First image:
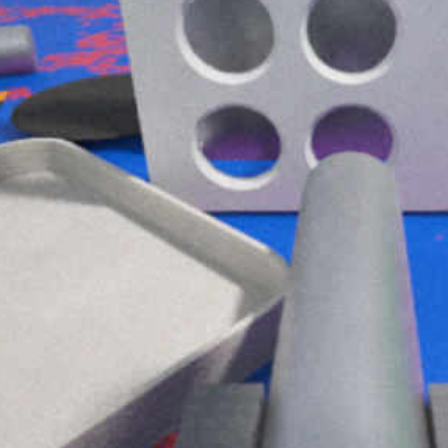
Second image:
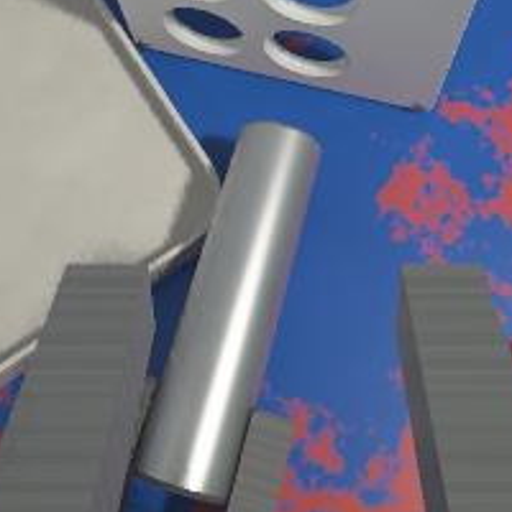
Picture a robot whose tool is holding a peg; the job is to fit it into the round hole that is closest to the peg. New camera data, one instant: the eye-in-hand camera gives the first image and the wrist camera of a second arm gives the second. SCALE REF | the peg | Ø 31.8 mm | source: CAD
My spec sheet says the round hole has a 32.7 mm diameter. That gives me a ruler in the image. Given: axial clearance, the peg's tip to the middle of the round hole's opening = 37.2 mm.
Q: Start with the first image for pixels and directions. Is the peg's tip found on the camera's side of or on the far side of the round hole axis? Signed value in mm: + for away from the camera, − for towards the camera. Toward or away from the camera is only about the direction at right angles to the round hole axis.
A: -0.2
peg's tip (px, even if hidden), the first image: (350, 192)
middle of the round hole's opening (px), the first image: (352, 147)
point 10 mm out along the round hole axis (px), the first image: (352, 158)
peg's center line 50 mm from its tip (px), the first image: (349, 283)
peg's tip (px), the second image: (282, 136)
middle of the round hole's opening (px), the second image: (306, 54)
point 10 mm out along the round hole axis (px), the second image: (300, 75)
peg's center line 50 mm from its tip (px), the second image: (244, 266)
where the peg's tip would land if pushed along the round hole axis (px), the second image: (305, 54)
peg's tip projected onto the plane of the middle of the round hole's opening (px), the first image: (351, 147)
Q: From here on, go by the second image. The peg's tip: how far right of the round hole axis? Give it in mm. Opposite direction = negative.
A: -0.3
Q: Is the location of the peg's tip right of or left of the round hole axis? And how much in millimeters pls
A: left, 0.3 mm
